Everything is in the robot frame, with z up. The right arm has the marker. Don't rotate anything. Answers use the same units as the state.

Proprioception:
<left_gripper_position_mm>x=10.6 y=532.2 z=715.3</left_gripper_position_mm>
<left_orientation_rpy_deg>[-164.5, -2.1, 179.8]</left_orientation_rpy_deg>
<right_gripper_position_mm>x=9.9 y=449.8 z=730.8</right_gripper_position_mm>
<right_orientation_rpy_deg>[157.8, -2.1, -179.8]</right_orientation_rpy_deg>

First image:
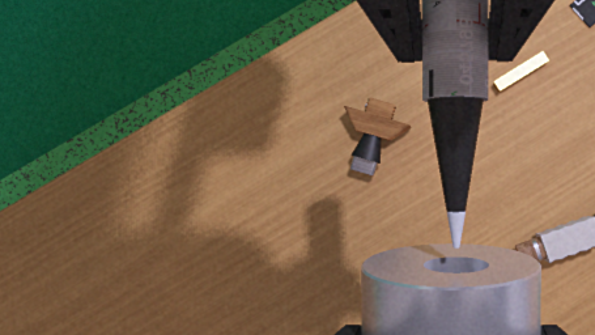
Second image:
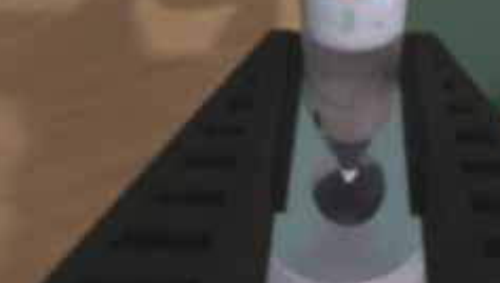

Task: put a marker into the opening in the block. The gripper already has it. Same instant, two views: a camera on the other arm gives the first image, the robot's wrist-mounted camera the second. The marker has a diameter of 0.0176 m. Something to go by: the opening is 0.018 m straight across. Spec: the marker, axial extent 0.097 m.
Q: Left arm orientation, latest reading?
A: [-164.5, -2.1, 179.8]
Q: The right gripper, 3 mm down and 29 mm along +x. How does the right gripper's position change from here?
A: x=29.0 y=0.0 z=-3.0
